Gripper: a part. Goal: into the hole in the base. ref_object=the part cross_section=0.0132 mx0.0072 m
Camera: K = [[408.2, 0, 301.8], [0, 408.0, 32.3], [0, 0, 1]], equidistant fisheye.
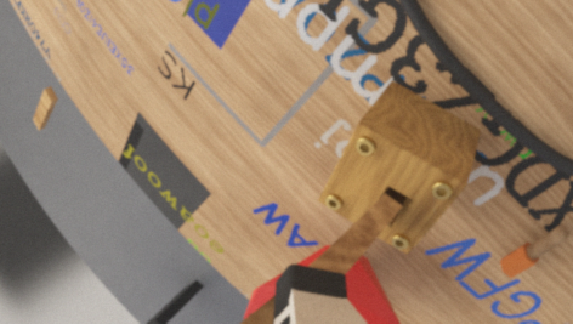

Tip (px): [382, 213]
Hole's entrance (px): [390, 207]
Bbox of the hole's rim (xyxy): [370, 187, 411, 226]
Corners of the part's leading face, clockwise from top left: [384, 193], [402, 206], [380, 233], [363, 220]
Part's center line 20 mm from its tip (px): [358, 240]
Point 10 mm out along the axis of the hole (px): [379, 227]
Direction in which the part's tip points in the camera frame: [0.51, 0.01, 0.86]
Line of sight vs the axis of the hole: 44°
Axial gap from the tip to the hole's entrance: 3.8 mm
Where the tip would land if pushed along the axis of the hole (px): [386, 206]
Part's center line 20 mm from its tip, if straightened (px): [358, 255]

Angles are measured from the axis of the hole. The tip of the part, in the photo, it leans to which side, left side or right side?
right

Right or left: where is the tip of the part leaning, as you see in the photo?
right

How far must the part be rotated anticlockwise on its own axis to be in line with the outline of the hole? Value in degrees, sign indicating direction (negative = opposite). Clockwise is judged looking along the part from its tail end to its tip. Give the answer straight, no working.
2

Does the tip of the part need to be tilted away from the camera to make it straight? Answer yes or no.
no

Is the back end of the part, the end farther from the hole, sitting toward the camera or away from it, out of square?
Toward the camera

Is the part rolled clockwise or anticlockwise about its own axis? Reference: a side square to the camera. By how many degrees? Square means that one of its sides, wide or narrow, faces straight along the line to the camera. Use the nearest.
3° anticlockwise
